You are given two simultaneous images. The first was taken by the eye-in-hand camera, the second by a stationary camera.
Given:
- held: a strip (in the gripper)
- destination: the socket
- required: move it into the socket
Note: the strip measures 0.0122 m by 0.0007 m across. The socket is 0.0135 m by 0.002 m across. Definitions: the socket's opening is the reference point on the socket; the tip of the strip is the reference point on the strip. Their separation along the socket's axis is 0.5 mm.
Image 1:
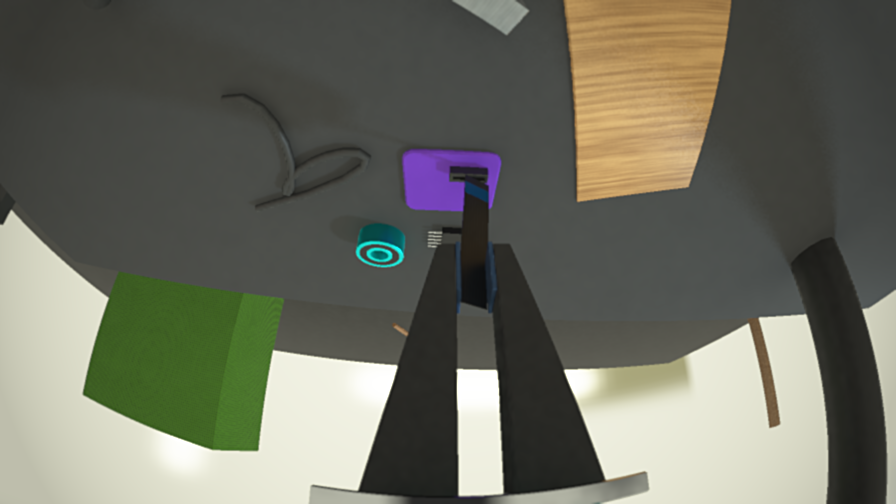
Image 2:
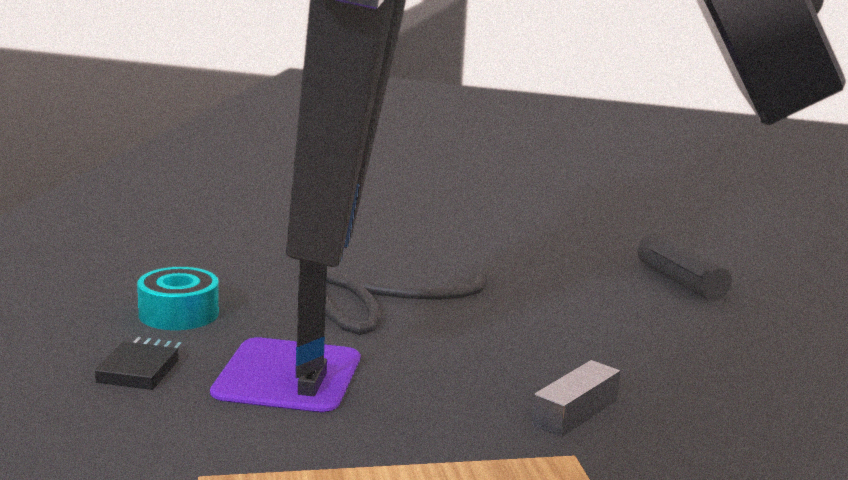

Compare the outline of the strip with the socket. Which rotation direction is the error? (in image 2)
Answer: Clockwise
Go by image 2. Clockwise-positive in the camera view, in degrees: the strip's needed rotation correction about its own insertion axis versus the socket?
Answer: -28°
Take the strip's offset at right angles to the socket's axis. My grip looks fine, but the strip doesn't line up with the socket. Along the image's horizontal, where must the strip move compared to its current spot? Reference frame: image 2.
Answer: To the right of it.
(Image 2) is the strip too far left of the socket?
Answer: yes
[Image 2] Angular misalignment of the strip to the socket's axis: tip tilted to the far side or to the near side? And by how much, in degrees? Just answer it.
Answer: Near side, 3°
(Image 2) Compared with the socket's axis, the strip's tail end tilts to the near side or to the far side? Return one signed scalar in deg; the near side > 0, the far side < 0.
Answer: -3
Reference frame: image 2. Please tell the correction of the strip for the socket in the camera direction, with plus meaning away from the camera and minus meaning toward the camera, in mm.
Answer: +3.6 mm
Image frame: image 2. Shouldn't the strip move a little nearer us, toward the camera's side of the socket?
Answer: No
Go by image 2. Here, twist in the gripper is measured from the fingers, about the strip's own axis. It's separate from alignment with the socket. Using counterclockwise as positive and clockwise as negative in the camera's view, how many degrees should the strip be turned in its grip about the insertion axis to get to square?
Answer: +30°
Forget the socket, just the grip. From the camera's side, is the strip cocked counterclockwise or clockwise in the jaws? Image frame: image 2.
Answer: clockwise
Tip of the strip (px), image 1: (477, 180)
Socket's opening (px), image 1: (468, 179)
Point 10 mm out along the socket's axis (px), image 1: (469, 196)
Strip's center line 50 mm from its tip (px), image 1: (473, 283)
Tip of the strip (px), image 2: (309, 372)
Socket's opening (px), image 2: (312, 368)
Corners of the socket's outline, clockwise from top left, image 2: (314, 358), (321, 359), (310, 378), (304, 377)
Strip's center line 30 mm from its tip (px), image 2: (312, 278)
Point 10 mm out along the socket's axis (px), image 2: (313, 338)
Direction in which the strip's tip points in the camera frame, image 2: [-0.06, 0.96, 0.28]
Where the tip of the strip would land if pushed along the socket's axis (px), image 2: (309, 373)
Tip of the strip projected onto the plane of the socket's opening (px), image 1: (477, 179)
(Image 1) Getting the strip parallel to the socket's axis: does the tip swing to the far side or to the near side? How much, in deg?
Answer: 0°
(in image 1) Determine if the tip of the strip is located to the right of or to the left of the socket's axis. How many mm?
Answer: Right, 3.7 mm
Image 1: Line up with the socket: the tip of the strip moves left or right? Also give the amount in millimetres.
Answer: Left, 3.7 mm
